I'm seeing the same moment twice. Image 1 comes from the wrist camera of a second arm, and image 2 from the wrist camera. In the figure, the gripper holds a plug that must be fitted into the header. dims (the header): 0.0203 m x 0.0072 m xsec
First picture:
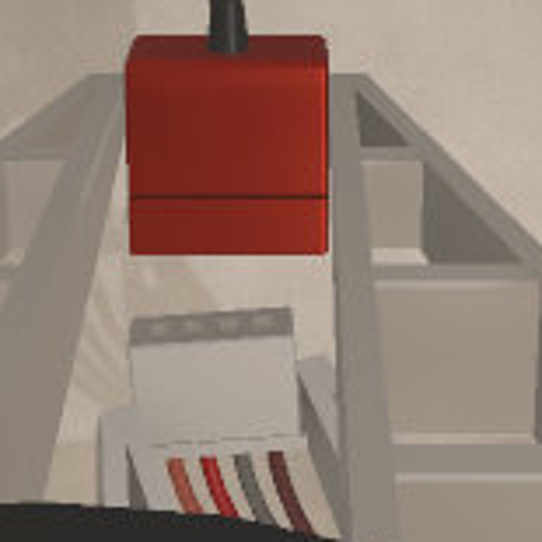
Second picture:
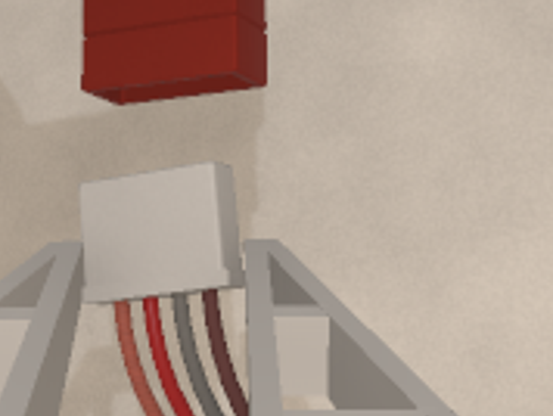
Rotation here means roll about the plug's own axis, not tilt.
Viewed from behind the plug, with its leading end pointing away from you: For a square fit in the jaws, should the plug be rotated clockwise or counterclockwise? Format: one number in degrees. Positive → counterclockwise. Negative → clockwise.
-24
